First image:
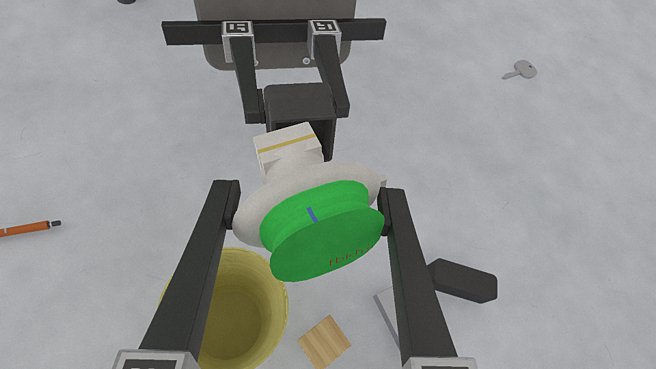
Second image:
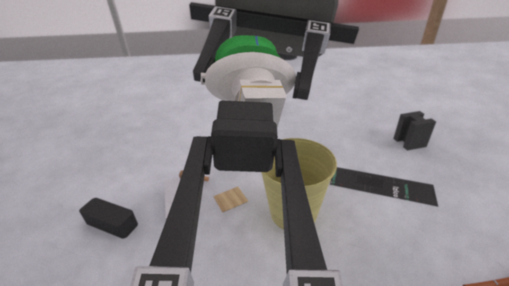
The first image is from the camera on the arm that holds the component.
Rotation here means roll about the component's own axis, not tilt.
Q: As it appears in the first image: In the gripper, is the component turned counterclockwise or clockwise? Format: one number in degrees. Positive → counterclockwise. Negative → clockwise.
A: 5
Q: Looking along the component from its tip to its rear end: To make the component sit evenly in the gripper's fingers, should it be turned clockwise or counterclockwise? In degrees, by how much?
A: Counterclockwise, 5 degrees
